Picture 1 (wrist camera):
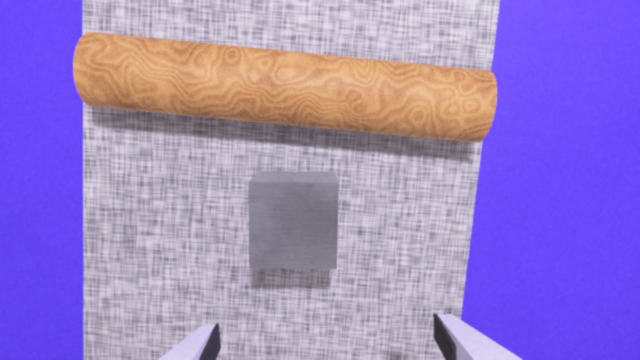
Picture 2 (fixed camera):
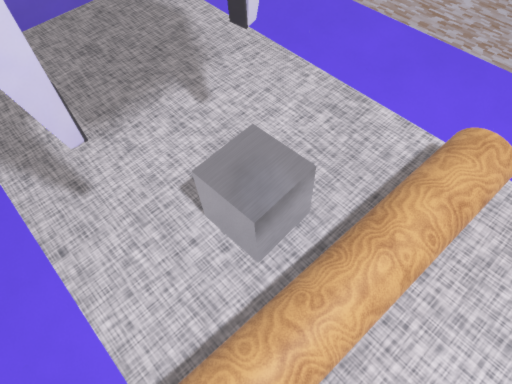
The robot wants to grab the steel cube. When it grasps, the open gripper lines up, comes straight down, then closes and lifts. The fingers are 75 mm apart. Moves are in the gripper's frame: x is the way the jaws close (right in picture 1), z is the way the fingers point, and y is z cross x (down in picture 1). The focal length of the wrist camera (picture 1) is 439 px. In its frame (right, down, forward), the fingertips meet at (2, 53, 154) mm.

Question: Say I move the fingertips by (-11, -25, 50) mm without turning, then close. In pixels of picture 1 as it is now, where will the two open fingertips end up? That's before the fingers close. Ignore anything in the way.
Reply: (216, 232) and (379, 224)

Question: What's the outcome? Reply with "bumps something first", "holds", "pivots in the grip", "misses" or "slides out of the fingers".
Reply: holds
